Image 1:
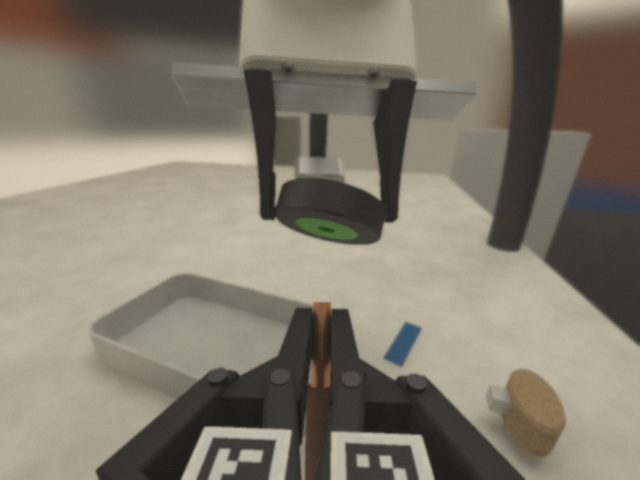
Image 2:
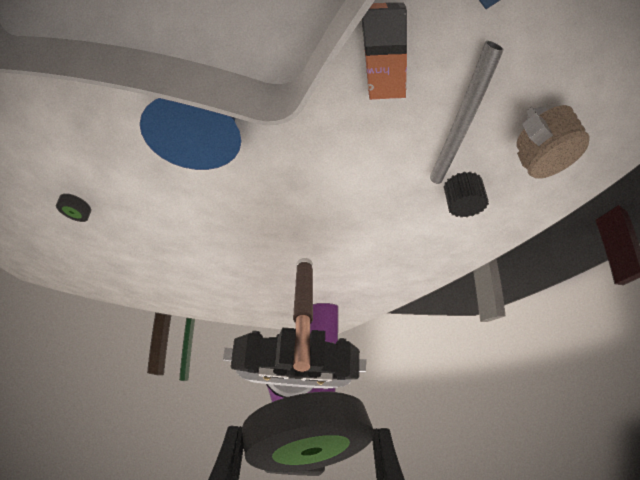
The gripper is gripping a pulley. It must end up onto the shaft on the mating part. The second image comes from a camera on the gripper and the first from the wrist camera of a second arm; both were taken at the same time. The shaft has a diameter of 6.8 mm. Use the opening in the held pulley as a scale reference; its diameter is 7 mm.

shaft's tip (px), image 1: (322, 302)
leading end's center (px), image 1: (326, 229)
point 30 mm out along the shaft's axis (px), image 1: (323, 221)
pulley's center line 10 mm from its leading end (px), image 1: (332, 205)
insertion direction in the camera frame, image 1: [-0.02, 0.98, -0.20]
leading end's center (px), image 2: (304, 423)
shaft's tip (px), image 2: (301, 366)
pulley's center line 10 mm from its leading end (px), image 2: (310, 448)
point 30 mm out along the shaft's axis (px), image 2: (300, 432)
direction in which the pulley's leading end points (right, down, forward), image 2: [-0.23, -0.48, 0.85]
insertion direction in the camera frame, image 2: [-0.02, -0.48, 0.88]
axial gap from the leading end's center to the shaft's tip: 27.5 mm
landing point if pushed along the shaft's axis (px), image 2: (305, 362)
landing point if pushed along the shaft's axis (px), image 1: (325, 302)
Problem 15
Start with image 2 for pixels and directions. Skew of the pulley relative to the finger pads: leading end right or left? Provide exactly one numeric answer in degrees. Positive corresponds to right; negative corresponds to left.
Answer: -13
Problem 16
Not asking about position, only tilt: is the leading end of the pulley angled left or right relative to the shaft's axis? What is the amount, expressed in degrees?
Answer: left, 12°
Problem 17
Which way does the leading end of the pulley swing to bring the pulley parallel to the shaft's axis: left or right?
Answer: right
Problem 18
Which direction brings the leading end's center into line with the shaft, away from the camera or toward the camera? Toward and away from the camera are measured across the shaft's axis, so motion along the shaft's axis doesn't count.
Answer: away
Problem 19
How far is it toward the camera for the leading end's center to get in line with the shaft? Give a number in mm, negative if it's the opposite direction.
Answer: -3.0
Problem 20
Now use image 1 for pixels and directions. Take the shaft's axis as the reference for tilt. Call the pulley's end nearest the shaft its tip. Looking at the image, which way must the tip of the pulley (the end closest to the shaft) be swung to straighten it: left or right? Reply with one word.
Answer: right
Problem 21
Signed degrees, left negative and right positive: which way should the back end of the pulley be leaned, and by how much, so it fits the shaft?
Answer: -12°
